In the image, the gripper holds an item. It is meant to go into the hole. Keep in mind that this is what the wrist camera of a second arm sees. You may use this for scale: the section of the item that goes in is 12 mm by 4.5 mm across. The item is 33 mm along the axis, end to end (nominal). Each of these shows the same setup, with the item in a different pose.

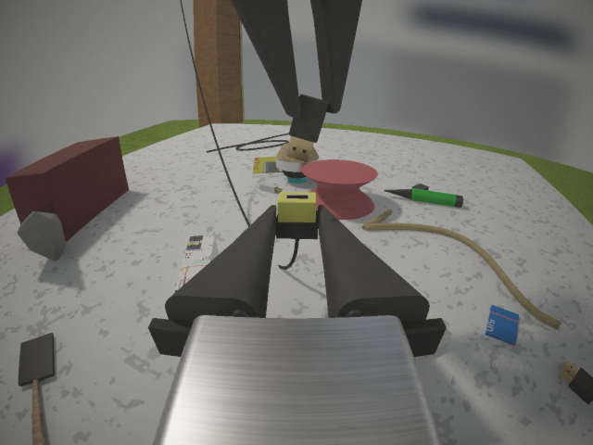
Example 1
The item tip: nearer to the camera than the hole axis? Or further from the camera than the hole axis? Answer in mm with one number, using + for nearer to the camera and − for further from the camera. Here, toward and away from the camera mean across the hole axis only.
9
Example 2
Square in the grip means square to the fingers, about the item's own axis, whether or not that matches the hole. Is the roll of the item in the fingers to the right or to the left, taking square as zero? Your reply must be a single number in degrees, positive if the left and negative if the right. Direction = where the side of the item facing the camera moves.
26
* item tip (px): (297, 158)
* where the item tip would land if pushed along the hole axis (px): (297, 203)

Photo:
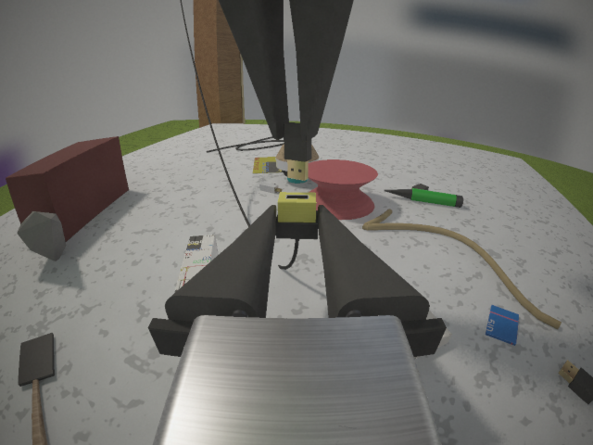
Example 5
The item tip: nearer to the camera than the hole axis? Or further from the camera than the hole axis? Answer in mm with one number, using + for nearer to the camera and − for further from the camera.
-9
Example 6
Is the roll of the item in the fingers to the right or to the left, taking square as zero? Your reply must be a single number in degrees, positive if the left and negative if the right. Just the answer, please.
0
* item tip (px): (297, 178)
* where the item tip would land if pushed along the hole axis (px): (297, 190)

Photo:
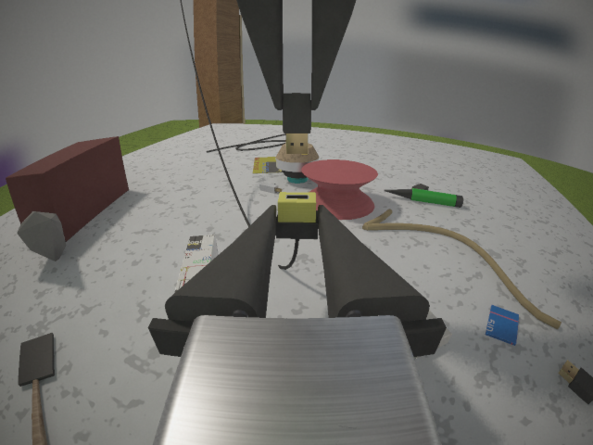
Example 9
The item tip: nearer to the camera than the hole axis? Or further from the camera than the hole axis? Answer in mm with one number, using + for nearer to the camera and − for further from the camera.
0
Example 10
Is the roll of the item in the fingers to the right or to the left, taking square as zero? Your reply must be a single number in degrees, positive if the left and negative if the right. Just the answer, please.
0
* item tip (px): (297, 153)
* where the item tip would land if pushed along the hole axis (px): (297, 196)

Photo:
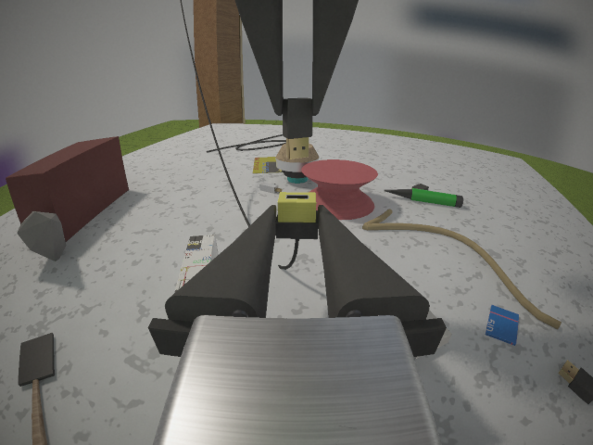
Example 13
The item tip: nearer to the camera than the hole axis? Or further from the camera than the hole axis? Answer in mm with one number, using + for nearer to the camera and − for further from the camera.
-2
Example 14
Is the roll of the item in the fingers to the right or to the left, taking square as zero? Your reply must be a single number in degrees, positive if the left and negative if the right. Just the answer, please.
-28
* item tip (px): (297, 157)
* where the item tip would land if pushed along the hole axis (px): (297, 195)

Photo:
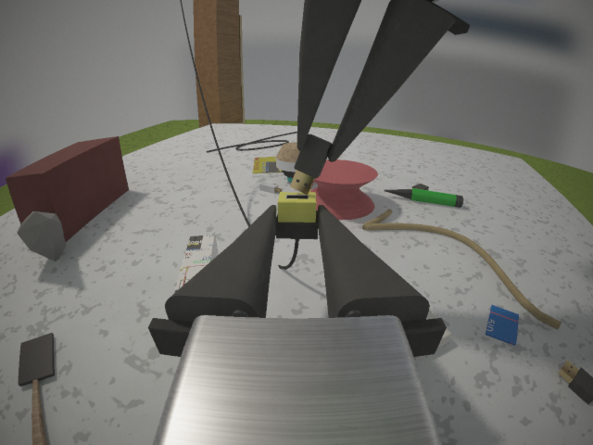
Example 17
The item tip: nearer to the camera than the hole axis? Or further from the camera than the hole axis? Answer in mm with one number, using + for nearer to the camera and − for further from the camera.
-4
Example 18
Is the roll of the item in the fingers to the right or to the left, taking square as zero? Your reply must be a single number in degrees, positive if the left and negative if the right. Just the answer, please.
17
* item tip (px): (299, 190)
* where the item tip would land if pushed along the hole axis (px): (299, 194)

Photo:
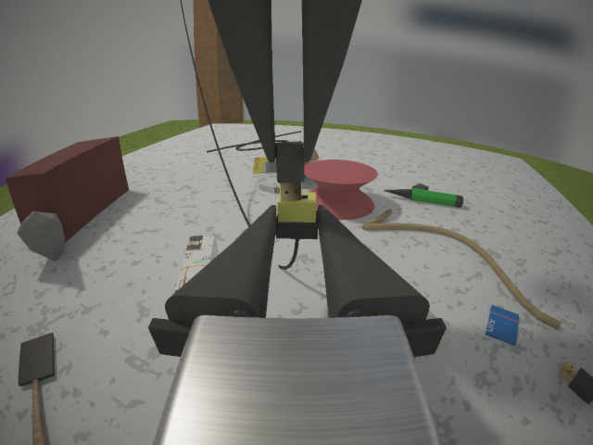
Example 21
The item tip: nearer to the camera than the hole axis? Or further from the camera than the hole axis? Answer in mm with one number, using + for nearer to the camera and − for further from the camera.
4
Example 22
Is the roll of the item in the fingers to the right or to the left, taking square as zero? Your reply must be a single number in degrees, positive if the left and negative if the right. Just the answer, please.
-8
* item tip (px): (290, 199)
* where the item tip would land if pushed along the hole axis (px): (290, 199)

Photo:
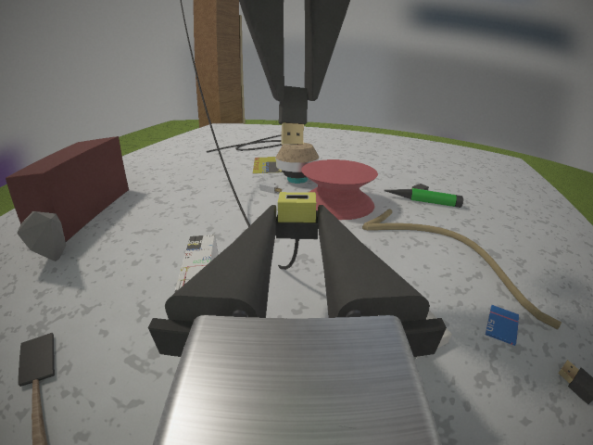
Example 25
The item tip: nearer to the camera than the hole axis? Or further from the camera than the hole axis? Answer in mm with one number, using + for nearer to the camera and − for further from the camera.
-4
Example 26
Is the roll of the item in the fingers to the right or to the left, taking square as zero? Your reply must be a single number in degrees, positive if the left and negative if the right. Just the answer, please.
-1
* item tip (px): (292, 144)
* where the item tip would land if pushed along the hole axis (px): (292, 194)

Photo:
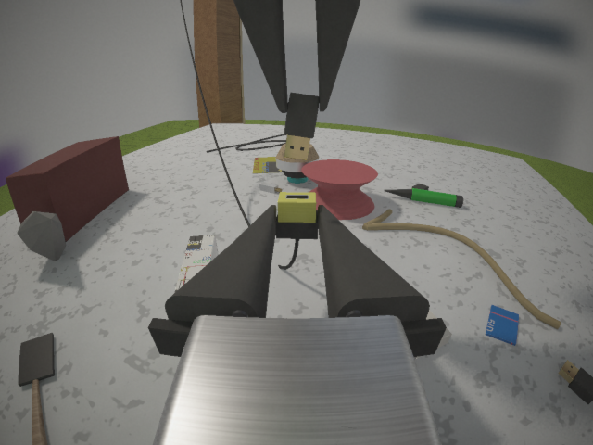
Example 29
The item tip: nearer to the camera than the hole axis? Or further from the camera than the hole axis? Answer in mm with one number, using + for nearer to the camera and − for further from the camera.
11
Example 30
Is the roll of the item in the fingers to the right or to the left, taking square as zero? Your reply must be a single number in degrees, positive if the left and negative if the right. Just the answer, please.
0
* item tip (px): (295, 157)
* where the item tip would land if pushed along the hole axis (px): (295, 205)
